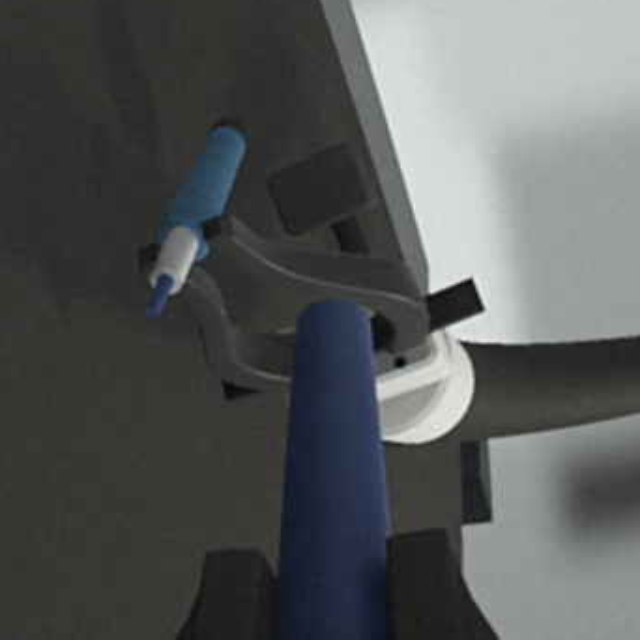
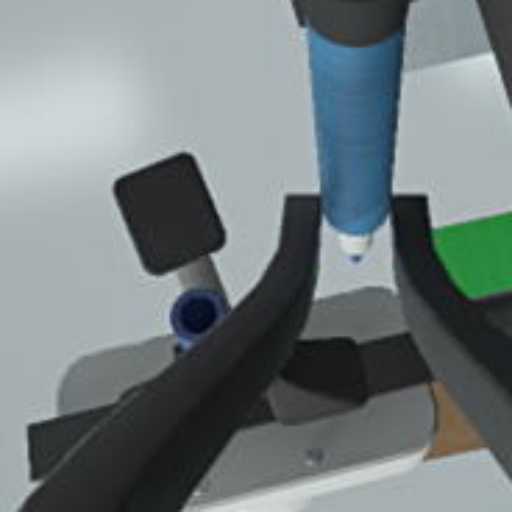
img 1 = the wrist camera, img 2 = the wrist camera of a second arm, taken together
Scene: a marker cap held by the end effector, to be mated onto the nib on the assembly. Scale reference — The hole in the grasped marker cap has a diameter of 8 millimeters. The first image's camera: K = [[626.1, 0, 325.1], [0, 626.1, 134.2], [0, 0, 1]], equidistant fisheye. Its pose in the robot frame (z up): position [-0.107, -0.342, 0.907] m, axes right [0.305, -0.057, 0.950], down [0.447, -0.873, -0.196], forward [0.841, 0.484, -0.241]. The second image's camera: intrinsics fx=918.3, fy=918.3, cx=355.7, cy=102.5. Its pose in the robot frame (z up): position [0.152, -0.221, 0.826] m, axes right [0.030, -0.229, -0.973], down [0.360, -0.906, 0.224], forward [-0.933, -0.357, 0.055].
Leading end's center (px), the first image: (332,328)
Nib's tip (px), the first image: (152,312)
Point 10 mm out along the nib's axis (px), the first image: (138,345)
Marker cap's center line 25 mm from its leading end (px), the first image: (334,442)
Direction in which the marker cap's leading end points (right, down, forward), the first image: [0.00, -0.32, 0.95]
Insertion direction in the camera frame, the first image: [0.01, -0.33, 0.94]
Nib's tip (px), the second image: (356,258)
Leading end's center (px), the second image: (198,314)
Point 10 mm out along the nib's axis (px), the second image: (356,273)
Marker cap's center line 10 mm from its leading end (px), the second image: (204,326)
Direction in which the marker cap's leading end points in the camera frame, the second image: [0.01, -0.47, -0.88]
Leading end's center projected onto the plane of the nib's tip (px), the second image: (188,298)
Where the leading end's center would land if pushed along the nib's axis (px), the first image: (332,287)
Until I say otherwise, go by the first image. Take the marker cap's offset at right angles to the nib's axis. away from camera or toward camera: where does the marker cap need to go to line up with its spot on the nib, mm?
away from camera, 14.7 mm
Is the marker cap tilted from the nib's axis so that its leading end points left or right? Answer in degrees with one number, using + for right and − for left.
-0.1
